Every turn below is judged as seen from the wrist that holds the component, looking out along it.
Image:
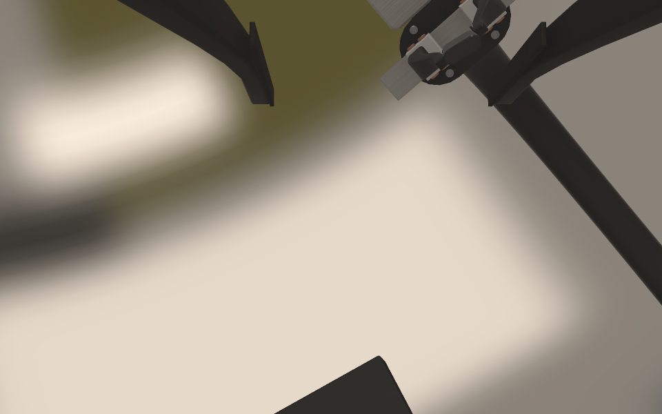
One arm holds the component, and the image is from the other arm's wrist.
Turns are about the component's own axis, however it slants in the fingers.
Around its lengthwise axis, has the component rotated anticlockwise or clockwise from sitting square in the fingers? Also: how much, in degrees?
Anticlockwise, 9°
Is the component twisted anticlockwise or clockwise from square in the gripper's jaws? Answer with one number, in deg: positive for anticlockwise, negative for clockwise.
9
